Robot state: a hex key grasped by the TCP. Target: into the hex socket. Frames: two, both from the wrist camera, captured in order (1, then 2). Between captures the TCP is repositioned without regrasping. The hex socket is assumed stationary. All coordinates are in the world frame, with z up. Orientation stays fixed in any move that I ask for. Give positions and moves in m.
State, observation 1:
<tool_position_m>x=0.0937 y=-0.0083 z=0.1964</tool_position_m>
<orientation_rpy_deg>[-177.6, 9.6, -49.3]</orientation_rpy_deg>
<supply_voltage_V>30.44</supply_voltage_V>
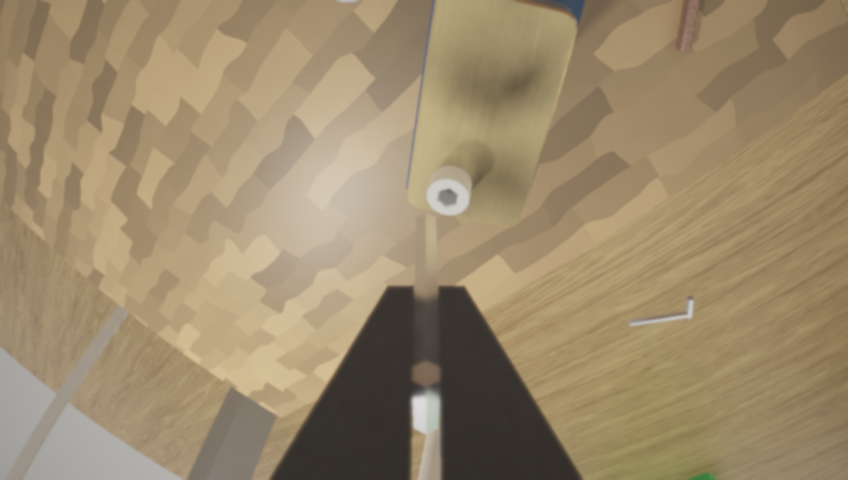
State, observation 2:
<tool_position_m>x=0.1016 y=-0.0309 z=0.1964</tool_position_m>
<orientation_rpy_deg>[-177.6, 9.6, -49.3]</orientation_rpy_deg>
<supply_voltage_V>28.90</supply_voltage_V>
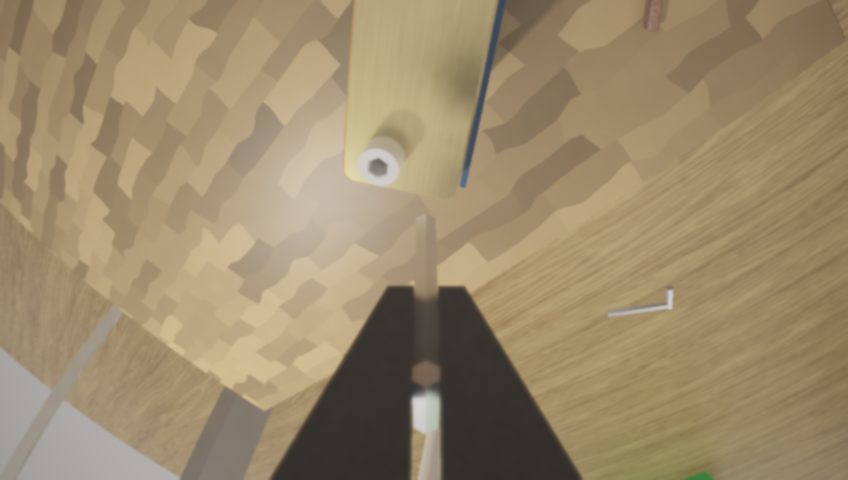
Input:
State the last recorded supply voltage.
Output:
28.90 V

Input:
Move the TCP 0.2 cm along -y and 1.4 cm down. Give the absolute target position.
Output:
x=0.1016 y=-0.0329 z=0.1824
